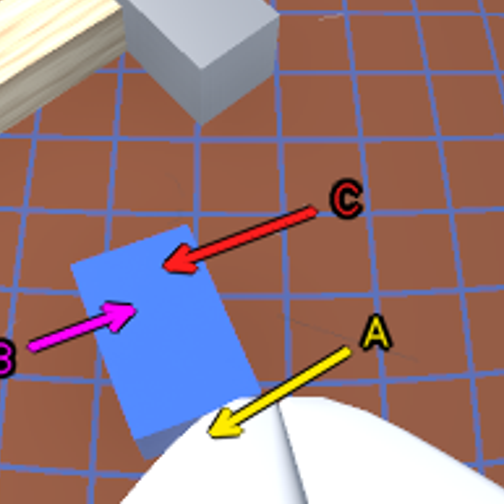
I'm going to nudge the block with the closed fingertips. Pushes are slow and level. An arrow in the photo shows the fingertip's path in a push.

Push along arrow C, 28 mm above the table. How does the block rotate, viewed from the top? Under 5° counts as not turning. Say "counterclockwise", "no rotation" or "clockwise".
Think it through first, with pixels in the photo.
The push goes from [312, 211] to [169, 265].
In the photo, it goes mostly left.
The center of mass is at [165, 348]. Projected to the push's height, it's at [163, 338].
The push's line passes above the center of mass.
Pushing left, above the center of mass, turns it counterclockwise.
Answer: counterclockwise
